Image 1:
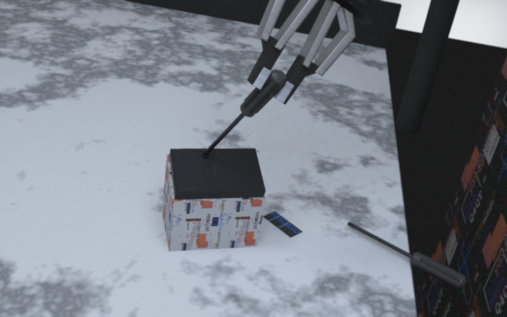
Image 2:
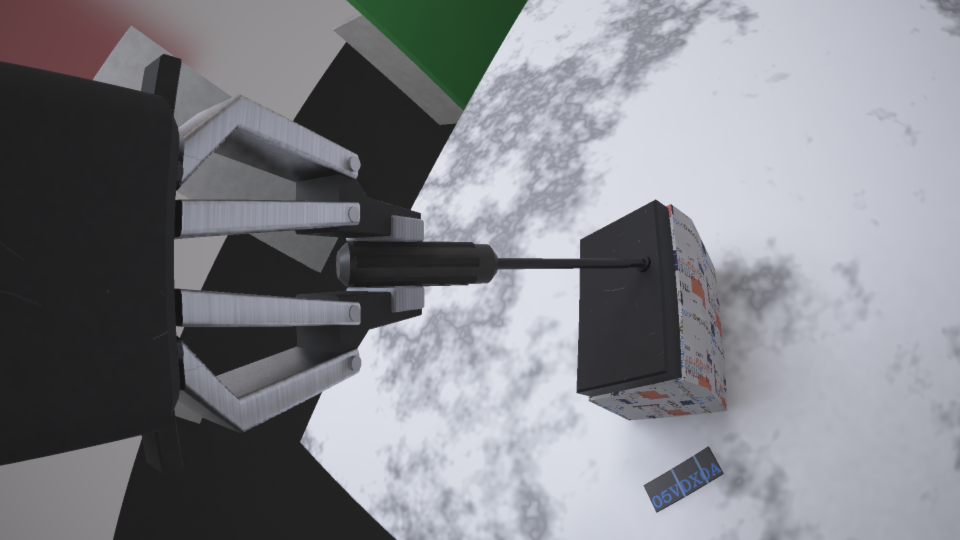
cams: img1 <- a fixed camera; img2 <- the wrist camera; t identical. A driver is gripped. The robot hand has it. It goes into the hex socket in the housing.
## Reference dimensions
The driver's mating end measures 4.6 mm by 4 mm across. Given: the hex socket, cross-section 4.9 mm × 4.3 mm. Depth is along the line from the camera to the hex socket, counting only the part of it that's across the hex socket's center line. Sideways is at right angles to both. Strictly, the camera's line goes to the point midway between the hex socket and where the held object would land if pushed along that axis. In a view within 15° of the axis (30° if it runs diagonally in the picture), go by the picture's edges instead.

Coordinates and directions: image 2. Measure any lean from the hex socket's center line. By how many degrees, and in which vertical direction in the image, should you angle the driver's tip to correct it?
20° down
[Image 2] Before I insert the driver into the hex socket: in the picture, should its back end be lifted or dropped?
Lifted
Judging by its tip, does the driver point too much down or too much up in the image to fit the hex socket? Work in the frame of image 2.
up
